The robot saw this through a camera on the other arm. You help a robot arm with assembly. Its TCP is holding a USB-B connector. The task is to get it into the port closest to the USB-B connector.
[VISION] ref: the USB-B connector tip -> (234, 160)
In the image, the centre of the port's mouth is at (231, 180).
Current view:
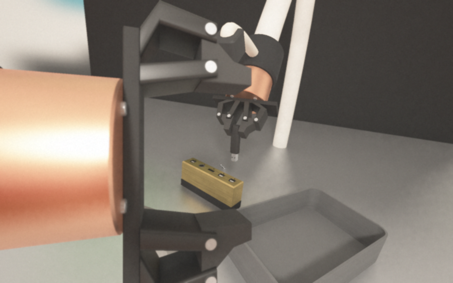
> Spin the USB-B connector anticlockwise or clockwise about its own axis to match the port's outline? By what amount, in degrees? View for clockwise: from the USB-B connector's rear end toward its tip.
Hard to tell from this view: somewhere between 68° clockwise and 16° anticlockwise. A closer look or another angle would help.

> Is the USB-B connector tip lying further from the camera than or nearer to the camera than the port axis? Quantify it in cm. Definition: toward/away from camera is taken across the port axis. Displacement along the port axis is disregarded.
Unclear from this view: probably between 1.00 cm nearer and 0.30 cm further. A closer look or another angle would help.

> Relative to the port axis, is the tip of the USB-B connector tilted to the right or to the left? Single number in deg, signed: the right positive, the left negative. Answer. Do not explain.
+4

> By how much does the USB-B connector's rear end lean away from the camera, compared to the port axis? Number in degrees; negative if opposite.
0
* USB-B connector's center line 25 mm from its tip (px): (235, 144)
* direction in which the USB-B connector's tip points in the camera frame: [-0.05, 0.94, 0.33]
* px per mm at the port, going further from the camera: 0.3
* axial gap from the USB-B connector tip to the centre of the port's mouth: 3.37 cm
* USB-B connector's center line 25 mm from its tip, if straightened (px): (236, 144)
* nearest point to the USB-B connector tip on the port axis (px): (234, 160)
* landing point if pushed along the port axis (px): (231, 180)
